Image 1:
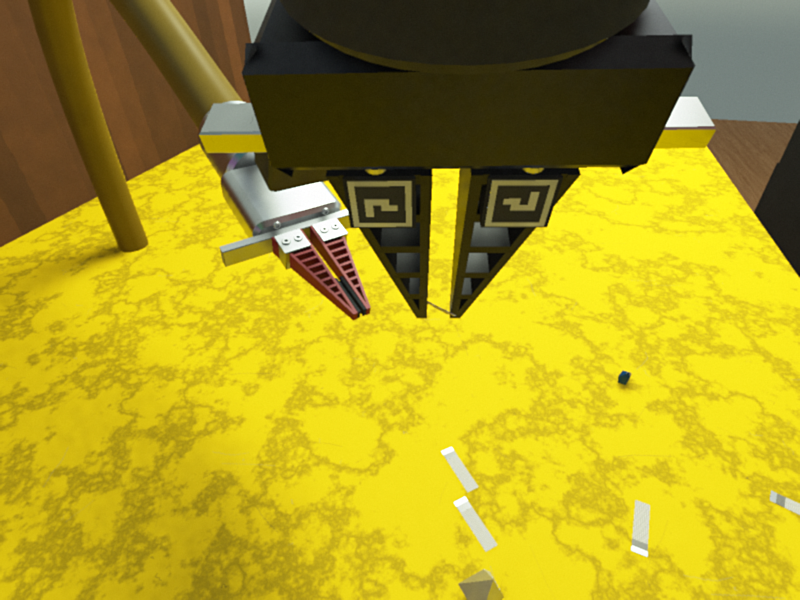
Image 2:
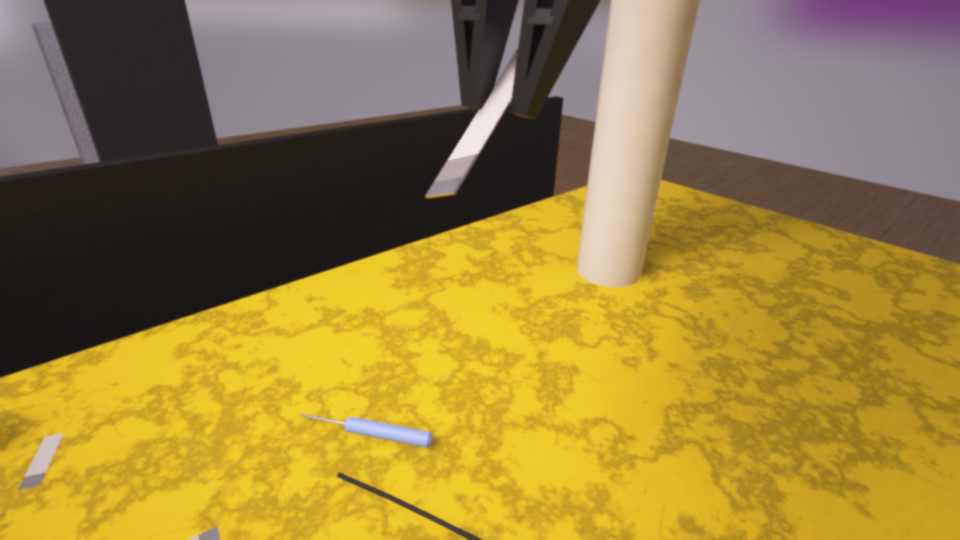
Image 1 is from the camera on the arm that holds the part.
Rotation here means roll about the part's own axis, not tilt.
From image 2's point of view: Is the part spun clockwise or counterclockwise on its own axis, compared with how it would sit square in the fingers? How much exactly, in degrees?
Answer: 26.9° counterclockwise
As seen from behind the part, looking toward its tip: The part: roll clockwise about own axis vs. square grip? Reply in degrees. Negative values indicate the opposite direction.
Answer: 26.9
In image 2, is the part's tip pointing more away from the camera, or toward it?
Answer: Toward
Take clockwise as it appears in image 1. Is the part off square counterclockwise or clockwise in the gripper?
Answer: Clockwise
